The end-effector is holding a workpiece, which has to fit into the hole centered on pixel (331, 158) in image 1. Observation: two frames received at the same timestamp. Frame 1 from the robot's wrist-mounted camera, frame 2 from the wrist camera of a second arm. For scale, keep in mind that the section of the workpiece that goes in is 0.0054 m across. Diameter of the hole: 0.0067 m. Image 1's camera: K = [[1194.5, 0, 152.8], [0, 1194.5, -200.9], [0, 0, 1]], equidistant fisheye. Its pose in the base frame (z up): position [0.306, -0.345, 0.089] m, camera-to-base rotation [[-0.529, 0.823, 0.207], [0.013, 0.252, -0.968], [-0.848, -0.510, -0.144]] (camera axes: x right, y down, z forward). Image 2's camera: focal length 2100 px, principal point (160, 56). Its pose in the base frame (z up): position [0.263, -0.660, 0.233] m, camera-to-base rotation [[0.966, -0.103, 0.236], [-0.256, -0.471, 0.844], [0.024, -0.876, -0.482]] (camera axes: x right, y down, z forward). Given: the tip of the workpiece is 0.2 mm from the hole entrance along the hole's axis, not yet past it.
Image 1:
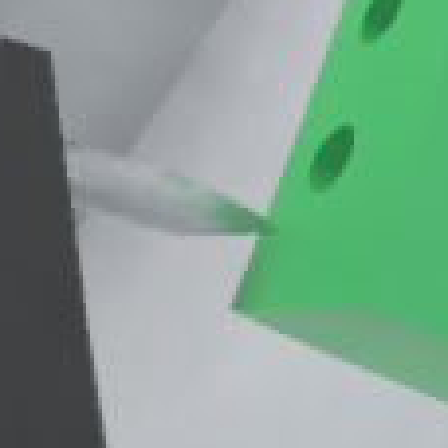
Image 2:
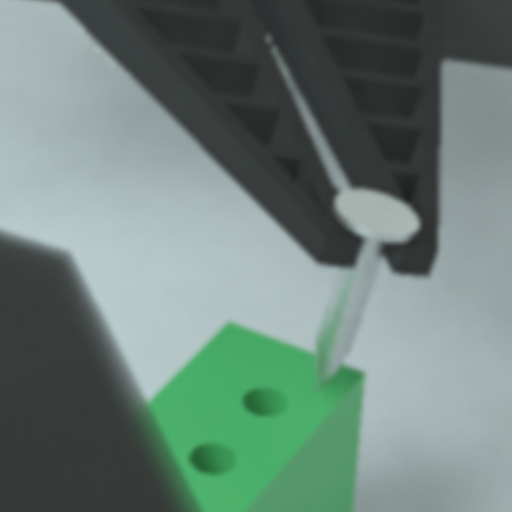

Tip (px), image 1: (275, 229)
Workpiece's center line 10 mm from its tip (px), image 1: (169, 201)
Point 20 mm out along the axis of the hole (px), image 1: (134, 54)
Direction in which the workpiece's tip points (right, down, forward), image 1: [0.95, 0.31, 0.10]
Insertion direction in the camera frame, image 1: [0.85, 0.51, 0.14]
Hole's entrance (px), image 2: (265, 402)
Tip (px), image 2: (318, 389)
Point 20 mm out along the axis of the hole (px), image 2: (272, 287)
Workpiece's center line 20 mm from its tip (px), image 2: (356, 273)
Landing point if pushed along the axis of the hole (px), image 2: (318, 391)
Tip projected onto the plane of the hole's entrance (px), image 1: (278, 230)
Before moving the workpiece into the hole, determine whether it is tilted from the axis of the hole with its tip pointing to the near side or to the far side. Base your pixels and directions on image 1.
Near side
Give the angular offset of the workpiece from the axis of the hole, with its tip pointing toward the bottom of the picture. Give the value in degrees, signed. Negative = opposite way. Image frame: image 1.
-12
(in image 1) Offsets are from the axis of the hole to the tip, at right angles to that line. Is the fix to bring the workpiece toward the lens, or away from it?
Toward the lens, 2.9 mm.
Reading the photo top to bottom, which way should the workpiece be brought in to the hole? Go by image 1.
Toward the top
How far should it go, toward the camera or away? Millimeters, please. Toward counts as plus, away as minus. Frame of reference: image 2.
+3.5 mm
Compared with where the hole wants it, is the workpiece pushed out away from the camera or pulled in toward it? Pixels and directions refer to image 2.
Pushed out
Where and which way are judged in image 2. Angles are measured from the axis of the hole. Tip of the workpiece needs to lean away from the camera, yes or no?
Yes
